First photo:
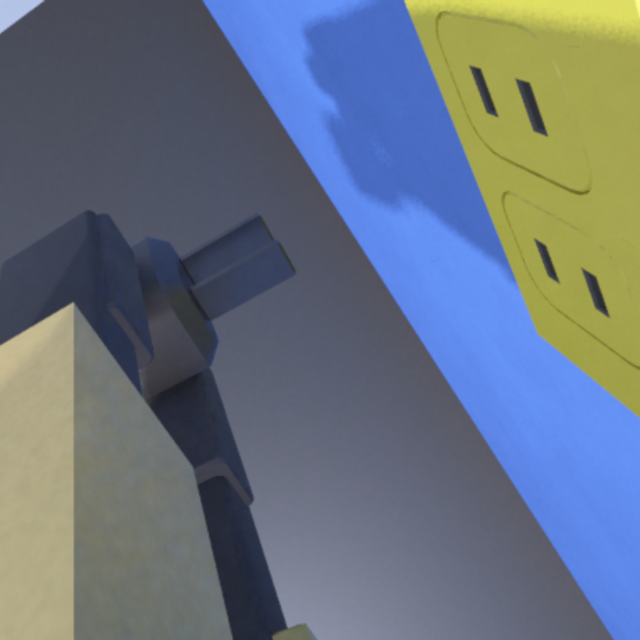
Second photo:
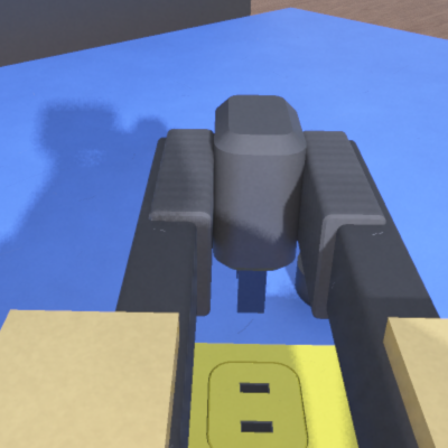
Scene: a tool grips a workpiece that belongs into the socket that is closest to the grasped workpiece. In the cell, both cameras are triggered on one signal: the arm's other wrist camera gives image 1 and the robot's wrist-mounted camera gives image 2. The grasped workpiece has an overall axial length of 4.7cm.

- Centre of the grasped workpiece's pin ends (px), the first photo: [277, 241]
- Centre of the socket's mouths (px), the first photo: [506, 99]
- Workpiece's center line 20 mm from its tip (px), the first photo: [168, 302]
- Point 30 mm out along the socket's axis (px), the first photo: [310, 210]
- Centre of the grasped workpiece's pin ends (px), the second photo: [249, 294]
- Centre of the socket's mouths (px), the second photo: [255, 406]
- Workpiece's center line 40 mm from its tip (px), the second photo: [257, 144]
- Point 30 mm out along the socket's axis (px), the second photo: [261, 321]
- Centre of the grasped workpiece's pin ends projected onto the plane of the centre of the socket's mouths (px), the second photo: [244, 398]
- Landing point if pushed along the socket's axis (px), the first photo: [503, 113]

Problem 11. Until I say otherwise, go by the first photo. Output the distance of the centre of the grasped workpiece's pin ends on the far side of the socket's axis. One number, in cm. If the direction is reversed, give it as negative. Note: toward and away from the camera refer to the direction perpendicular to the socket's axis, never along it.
0.4

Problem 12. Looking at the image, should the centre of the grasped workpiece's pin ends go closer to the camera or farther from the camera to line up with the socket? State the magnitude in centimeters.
Closer, 0.4 cm

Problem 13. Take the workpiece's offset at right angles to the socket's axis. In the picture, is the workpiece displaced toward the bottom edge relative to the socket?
Yes

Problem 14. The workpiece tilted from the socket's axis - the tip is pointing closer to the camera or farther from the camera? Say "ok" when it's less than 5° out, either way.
ok

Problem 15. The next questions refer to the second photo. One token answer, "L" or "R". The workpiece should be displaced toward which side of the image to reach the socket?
R

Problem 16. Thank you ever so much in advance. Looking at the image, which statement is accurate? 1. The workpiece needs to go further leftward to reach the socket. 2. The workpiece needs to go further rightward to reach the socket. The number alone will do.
2
